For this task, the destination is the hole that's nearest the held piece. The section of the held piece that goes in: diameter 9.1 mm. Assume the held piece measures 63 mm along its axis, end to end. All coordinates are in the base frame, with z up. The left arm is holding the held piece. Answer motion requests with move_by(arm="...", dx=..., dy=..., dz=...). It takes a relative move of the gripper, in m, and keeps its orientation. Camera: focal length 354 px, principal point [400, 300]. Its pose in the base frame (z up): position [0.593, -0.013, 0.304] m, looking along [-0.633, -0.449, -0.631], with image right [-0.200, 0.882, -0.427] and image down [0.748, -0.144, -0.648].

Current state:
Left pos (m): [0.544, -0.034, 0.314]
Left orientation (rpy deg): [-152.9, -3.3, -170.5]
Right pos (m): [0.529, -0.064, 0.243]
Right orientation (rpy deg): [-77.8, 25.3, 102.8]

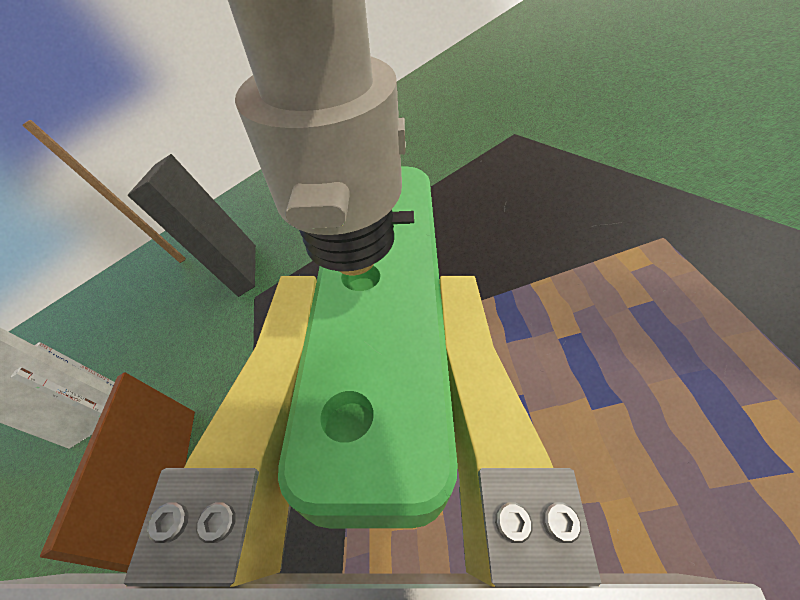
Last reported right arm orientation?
[-77.8, 25.3, 102.8]

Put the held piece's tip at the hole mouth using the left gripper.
move_by(arm="left", dx=-0.010, dy=-0.009, dz=-0.013)
